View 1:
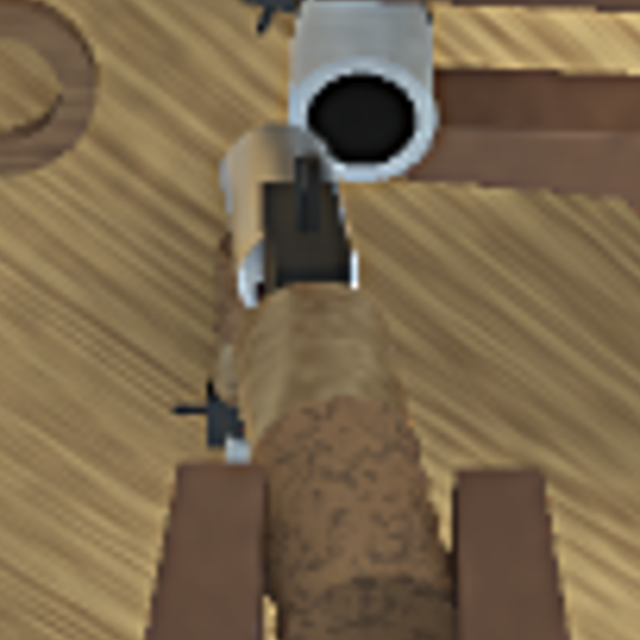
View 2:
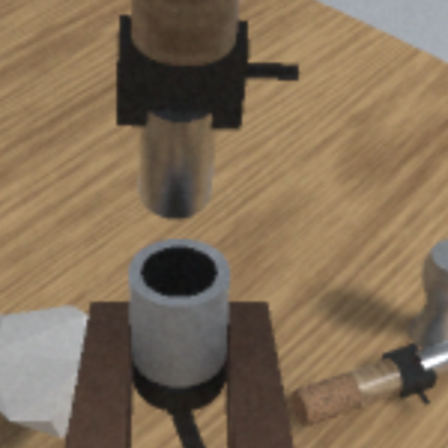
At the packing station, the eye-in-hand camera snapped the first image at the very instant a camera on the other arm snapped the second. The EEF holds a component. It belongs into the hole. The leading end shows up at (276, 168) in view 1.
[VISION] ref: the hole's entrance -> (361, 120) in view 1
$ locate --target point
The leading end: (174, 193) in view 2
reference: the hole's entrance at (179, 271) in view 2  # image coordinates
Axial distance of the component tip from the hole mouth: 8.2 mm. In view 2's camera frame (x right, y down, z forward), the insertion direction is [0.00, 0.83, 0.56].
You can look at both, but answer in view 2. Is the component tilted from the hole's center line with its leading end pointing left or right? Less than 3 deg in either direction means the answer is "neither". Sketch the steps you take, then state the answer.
Leading end at (174, 193)
30 mm back along its center line: (183, 34)
If it were straight, that would be at (173, 16)
The difference has a component of 9.6 px right
At about 7.57 px/mm, that's 9.6 / 7.57 = 1.3 mm
Its back end leans asin(1.3 / 30) = 2° that way, so its leading end points left
So: neither
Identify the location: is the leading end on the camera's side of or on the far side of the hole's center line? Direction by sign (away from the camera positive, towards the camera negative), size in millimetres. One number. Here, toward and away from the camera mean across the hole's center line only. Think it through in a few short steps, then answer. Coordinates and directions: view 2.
View 2: leading end at (174, 193), hole at (179, 271)
View 1: leading end at (276, 168), hole at (361, 120)
Let g be the gap along the axis, d the offset away from view 2's camera, and s the offset to the right in view 2
s ≈ -0.7 mm
In view 2 it looks 11.7 mm out along the axis: 0.74 g + 0.67 d = 11.7
In view 1 it looks -8.3 mm across the axis (right is positive): -1.0 d + 0.01 s = -8.3
Solving: g = 8.3 mm, d = 8.3 mm
So: +8.3
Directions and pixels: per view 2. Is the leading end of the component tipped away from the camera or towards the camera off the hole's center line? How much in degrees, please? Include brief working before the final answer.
If it were straight, the component would be seen about 52° from end-on
It's seen about 44° from end-on
Its back end leans 52 - 44 = 8° towards the camera, so its leading end points away from the camera
So: Away, 8 deg
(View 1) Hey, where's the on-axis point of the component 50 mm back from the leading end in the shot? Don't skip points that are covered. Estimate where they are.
(341, 490)
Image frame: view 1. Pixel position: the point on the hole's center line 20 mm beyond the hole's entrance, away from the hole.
(359, 233)
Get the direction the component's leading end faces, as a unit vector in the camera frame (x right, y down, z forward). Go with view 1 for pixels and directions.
[-0.13, -0.46, 0.88]
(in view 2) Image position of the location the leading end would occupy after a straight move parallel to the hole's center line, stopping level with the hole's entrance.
(174, 235)
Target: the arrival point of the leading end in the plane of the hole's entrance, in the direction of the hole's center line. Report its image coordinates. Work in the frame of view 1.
(280, 123)
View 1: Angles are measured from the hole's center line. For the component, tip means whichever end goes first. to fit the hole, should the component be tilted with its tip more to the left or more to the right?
right
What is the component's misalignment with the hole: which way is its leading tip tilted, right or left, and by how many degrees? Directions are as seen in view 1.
Left, 8 degrees
